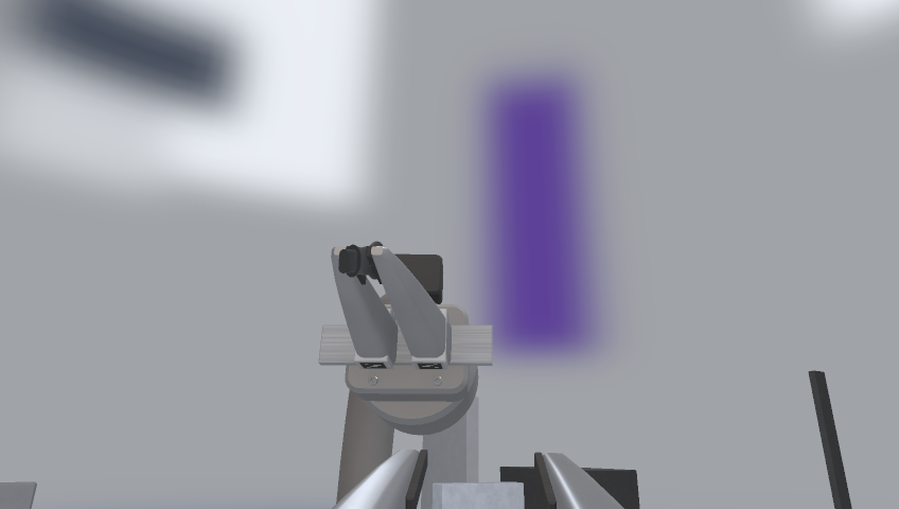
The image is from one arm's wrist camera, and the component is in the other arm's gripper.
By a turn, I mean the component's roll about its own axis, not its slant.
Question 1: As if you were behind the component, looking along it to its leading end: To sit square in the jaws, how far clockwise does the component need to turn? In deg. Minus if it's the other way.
4

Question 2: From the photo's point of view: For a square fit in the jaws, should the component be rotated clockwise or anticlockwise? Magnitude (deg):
anticlockwise, 4°
